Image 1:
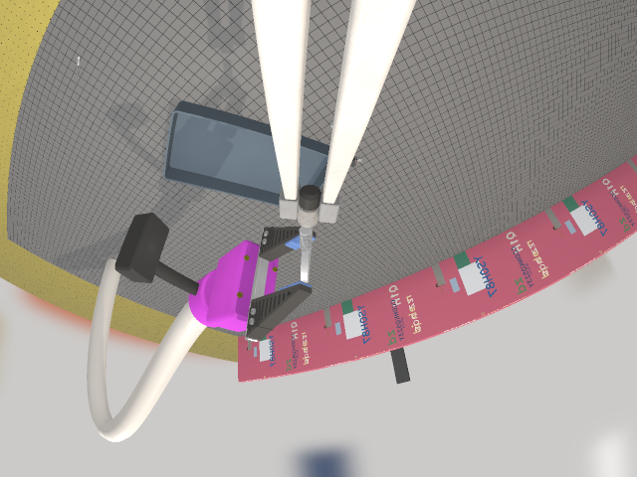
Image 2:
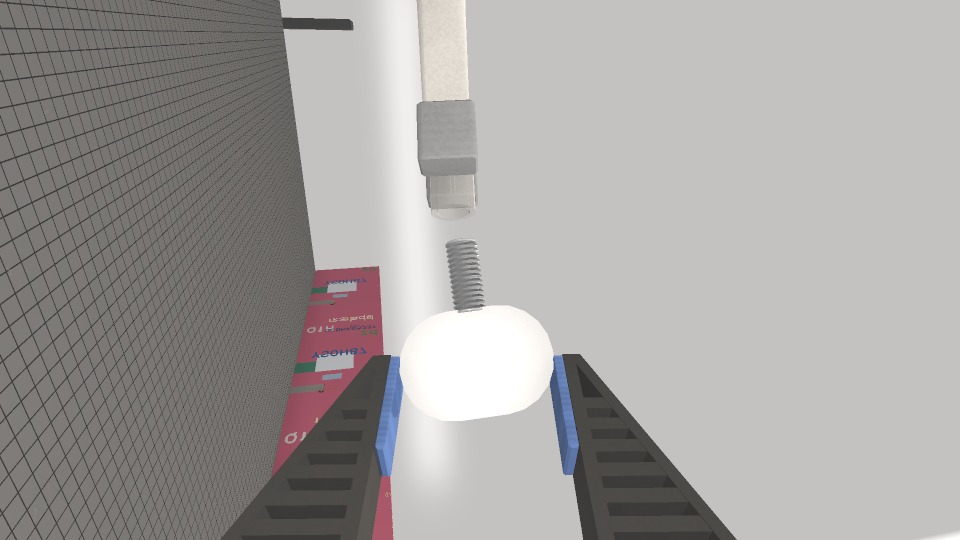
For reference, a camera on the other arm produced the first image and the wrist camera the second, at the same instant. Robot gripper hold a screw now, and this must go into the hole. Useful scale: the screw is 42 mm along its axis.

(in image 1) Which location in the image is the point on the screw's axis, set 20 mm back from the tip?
(306, 249)

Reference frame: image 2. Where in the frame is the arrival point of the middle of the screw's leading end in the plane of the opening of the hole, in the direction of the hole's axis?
(459, 211)

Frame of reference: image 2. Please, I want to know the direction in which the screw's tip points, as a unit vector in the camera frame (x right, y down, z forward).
[-0.13, -0.97, 0.19]

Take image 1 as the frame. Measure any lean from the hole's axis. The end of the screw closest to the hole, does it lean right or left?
It leans left.

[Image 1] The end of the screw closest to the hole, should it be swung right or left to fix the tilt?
It should be swung right.

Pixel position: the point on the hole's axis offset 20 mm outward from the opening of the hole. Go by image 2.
(457, 290)

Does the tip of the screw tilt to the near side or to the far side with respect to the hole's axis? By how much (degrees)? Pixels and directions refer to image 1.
5 degrees to the far side

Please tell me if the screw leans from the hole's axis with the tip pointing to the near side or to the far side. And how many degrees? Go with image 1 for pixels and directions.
5 degrees to the far side

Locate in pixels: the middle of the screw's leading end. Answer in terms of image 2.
(460, 242)

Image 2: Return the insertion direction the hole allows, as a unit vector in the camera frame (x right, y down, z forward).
[-0.06, -0.96, 0.26]

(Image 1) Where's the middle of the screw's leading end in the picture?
(305, 229)

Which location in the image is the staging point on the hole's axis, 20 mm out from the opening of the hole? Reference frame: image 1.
(305, 238)

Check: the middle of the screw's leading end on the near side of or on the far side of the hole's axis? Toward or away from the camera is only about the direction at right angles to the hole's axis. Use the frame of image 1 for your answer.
near side

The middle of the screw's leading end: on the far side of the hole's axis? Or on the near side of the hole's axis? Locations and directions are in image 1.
near side

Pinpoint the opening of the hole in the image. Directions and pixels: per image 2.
(453, 212)

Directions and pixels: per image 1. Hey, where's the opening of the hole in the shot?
(307, 219)

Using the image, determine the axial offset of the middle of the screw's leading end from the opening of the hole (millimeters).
8.1

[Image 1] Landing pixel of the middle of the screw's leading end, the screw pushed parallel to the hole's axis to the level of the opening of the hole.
(306, 221)

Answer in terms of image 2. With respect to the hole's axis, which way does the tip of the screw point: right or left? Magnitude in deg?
5 degrees left

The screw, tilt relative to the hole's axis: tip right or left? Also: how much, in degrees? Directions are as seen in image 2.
5 degrees left
